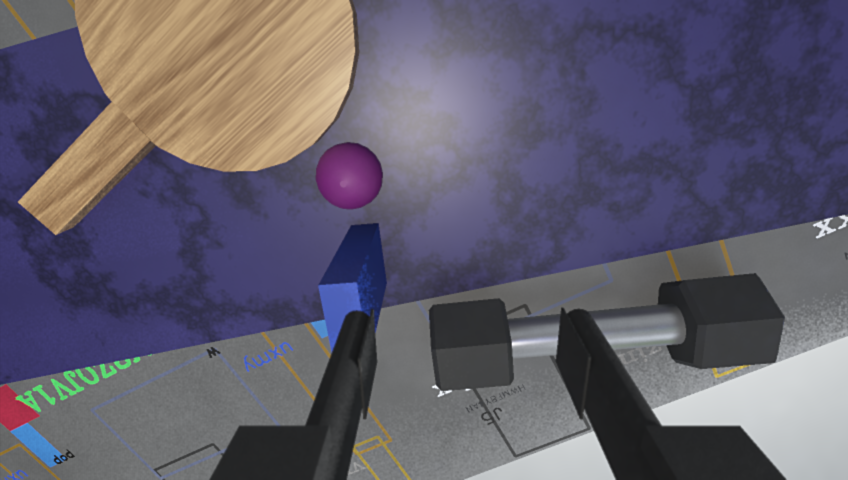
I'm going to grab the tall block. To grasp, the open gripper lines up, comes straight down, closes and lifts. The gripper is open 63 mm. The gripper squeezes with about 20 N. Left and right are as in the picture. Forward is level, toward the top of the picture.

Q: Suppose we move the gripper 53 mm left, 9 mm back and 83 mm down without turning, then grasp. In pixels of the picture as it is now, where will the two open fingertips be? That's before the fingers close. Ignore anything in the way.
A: (297, 261) and (415, 260)

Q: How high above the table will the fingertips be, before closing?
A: 42 mm

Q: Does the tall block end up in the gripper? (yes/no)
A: yes

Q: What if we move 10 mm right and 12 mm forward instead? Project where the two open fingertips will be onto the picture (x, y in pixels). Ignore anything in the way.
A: (404, 306) and (593, 304)

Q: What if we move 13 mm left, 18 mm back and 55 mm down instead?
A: (364, 304) and (495, 303)

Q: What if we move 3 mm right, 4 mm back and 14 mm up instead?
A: (380, 371) and (577, 370)

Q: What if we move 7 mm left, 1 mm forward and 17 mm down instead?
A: (363, 308) and (527, 307)
